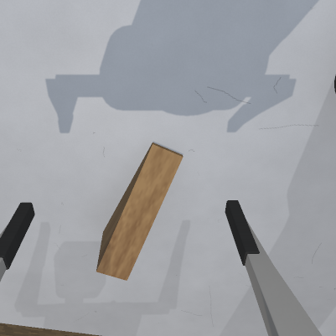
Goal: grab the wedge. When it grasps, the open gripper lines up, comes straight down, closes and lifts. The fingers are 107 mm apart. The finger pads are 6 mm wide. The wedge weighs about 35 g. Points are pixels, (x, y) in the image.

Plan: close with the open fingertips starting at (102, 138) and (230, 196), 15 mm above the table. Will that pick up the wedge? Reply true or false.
false
